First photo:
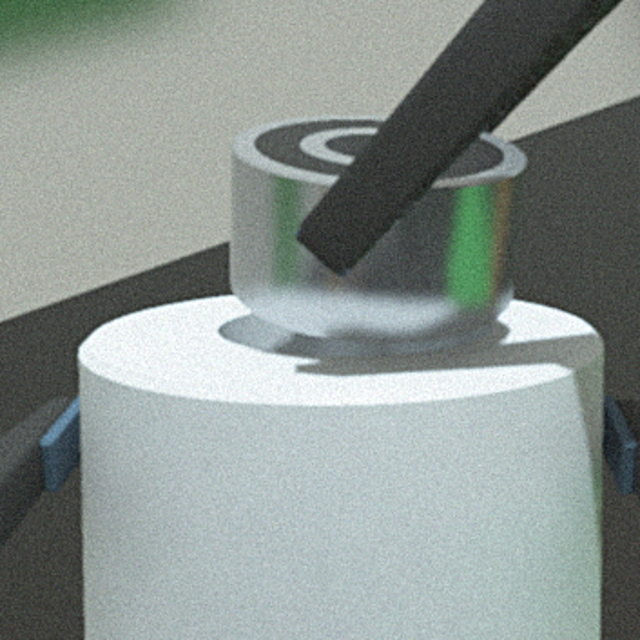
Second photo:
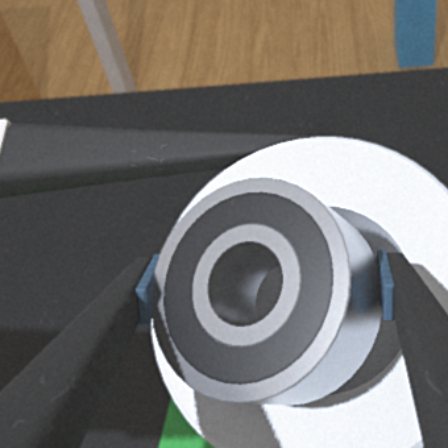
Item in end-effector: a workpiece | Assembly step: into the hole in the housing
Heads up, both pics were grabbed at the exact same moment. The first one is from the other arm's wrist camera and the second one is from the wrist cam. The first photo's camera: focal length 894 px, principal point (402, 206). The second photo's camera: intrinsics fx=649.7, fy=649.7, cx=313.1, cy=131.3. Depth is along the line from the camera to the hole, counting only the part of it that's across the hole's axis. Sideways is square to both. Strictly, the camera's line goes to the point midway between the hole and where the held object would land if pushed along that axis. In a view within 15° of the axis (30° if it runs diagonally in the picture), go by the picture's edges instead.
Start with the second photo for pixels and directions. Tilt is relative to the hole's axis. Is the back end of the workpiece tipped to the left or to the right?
left
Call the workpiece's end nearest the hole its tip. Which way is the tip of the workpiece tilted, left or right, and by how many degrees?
Right, 14 degrees
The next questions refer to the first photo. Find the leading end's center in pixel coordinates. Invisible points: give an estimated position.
(372, 280)
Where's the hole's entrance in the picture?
(355, 325)
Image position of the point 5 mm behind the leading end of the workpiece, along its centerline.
(374, 250)
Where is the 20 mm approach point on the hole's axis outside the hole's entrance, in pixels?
(355, 203)
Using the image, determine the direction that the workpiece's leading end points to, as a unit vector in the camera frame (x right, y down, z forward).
[-0.06, 0.95, 0.30]
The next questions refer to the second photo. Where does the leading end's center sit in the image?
(288, 299)
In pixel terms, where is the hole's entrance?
(319, 294)
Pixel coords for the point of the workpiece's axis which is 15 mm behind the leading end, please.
(259, 288)
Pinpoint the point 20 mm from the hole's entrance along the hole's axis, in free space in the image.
(308, 271)
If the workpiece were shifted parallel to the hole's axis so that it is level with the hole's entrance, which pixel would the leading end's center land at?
(294, 307)
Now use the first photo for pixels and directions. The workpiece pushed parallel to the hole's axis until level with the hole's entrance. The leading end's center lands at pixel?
(372, 332)
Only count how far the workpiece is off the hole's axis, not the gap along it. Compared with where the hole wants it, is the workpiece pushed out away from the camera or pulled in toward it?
Pulled in
